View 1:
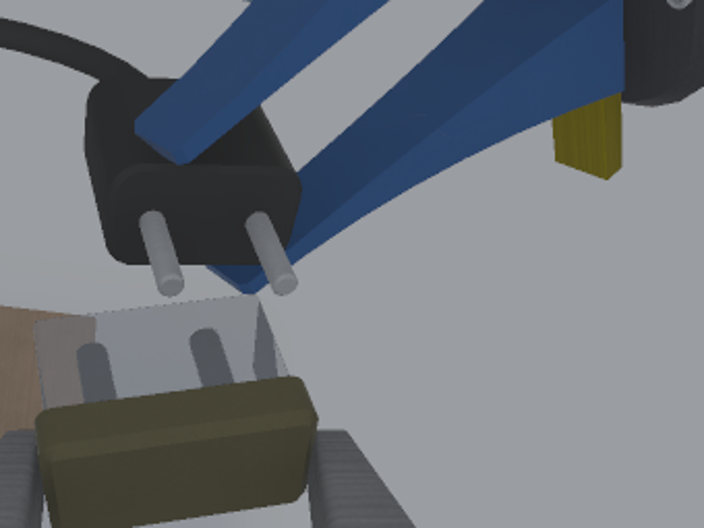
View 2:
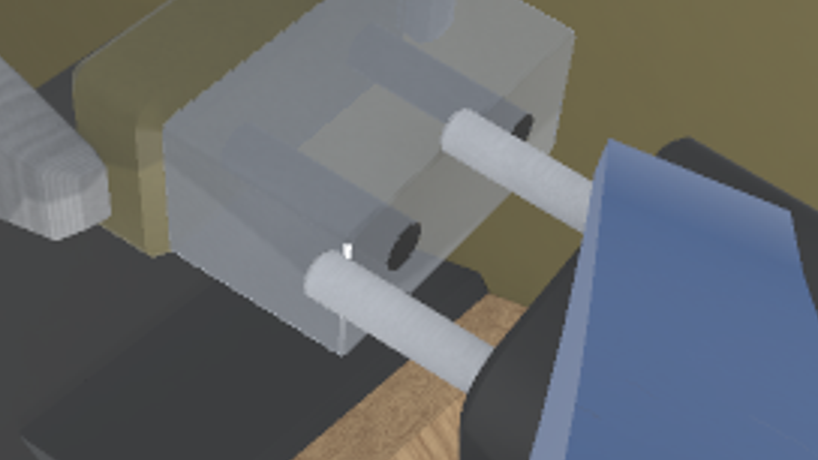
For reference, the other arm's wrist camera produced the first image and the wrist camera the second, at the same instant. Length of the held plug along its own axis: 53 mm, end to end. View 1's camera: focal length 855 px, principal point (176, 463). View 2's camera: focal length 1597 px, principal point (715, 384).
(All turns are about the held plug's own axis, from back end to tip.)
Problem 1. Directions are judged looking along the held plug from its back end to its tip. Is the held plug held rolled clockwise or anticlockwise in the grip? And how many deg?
anticlockwise, 32 degrees
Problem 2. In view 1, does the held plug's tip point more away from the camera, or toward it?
toward
